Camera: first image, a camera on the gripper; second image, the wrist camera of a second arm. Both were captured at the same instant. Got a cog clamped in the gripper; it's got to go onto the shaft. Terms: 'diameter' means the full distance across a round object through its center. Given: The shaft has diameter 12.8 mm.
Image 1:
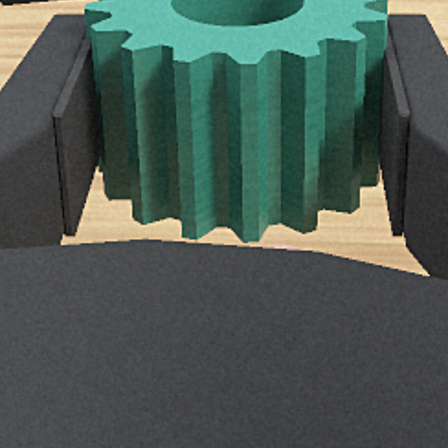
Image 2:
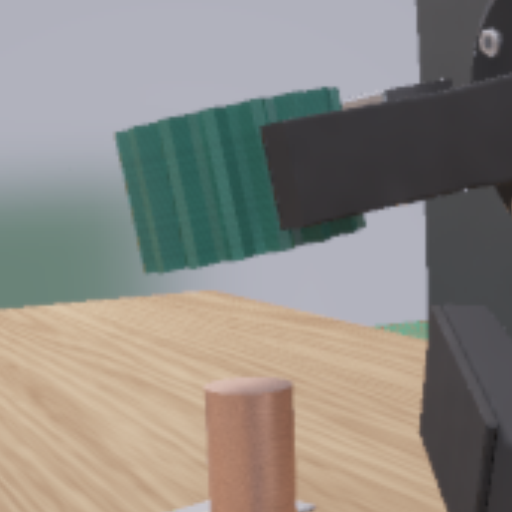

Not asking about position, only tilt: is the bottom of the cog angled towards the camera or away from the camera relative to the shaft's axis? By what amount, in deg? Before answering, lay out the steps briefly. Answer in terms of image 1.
If it were straight, the cog would be seen about 52° from end-on
It's seen about 60° from end-on
Its tail end leans 60 - 52 = 8° away from the camera, so its bottom points towards the camera
=> Towards, 8°
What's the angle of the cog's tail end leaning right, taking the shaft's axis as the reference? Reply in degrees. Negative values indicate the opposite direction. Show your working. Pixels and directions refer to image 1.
Bottom at (240, 161)
10 mm back along its center line: (239, 83)
If it were straight, that would be at (230, 89)
The difference has a component of 9.8 px right
At about 9.15 px/mm, that's 9.8 / 9.15 = 1.1 mm
Its tail end leans asin(1.1 / 10) = 6° that way, so its bottom points left
=> 6
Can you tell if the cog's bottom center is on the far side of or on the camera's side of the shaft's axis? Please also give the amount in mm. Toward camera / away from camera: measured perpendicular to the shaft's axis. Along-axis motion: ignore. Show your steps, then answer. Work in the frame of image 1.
Image 1: bottom at (240, 161), shaft at (274, 279)
Image 2: bottom at (254, 248), shaft at (248, 385)
Let g be the gap along the axis, d the offset away from image 1's camera, and s the offset to the right in image 1
s ≈ -2.0 mm
In image 1 it looks 13.6 mm out along the axis: 0.72 g + 0.7 d + 0.01 s = 13.6
In image 2 it looks 19.0 mm out along the axis: 0.98 g - 0.11 d + 0.15 s = 19.0
Solving: g = 19.6 mm, d = -0.7 mm
=> Camera's side, 0.7 mm
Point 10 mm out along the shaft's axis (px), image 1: (265, 219)
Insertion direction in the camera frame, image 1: [0.09, 0.84, 0.53]
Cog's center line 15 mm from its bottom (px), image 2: (232, 143)
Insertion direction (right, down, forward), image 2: [0.05, 0.99, 0.16]
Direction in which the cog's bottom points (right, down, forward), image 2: [0.21, 0.97, 0.14]
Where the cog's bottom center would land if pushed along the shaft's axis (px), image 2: (260, 386)
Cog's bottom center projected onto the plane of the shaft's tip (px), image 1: (258, 285)
